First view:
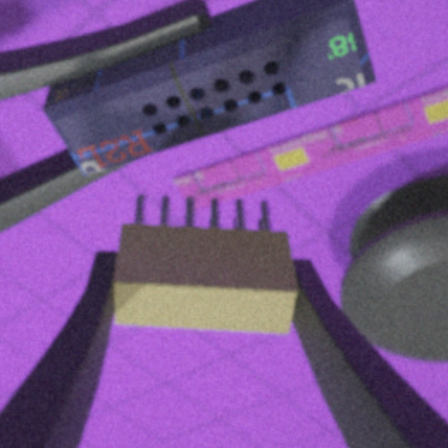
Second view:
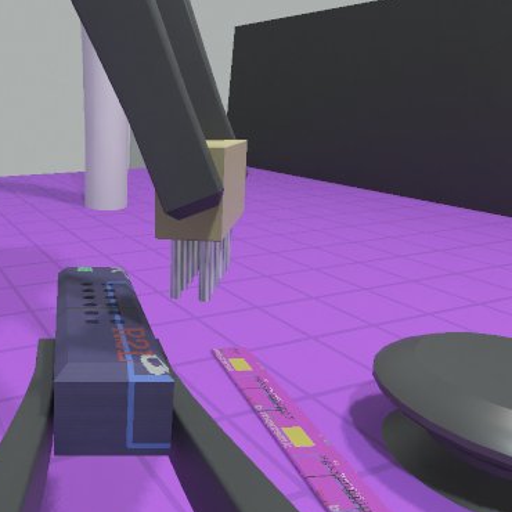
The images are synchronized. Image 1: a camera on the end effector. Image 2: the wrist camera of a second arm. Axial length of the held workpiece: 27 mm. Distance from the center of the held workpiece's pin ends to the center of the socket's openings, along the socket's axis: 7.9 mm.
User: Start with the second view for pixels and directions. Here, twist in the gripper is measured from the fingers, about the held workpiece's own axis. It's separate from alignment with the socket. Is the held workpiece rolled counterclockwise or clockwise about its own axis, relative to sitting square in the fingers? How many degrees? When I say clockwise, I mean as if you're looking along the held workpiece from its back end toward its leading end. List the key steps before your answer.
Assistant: Across its leading end, its midline runs from (185, 278) to (221, 280)
Square in the fingers, that would run from (185, 278) to (221, 280)
So it's rolled about 0°
Answer: 0°
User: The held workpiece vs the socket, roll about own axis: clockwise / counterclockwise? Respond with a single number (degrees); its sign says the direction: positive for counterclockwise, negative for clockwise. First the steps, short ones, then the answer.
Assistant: Across its leading end, its midline runs from (185, 278) to (221, 280)
Matched to the socket, that would run from (185, 280) to (220, 278)
So it's rolled about 25° clockwise
Answer: -25
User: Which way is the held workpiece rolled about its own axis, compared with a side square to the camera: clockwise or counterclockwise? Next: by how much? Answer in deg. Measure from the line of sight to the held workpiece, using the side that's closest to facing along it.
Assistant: 10° clockwise
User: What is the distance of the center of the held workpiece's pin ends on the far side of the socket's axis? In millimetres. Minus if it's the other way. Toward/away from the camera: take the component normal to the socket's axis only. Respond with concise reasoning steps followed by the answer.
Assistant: The second view: leading end at (202, 279), socket at (100, 300)
The first view: leading end at (201, 209), socket at (213, 100)
Let g be the gap along the axis, d the offset away from the second view's camera, and s the offset to the right in the second view
s ≈ 21.2 mm
In the second view it looks 4.7 mm out along the axis: 0.95 g + 0.32 d - 0.03 s = 4.7
In the first view it looks -4.0 mm across the axis (right is positive): 0.99 d + 0.13 s = -4.0
Solving: g = 7.9 mm, d = -6.8 mm
Answer: -6.8
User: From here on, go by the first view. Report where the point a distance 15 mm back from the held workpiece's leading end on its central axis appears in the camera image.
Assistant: (202, 261)
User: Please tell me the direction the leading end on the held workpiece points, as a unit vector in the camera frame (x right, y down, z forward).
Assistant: [0.05, -0.57, 0.82]
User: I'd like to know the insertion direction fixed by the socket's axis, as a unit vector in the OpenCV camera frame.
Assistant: [0.04, -0.60, 0.80]
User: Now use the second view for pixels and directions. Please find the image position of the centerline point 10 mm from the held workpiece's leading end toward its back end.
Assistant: (204, 230)
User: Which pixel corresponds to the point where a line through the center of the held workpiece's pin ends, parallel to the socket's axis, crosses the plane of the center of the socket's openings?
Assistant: (200, 316)
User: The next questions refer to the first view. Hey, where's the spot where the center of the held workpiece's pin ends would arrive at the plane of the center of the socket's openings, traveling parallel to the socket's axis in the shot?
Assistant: (201, 184)
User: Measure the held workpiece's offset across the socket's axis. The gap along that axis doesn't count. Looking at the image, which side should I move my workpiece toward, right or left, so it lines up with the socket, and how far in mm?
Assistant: Right, 3.5 mm
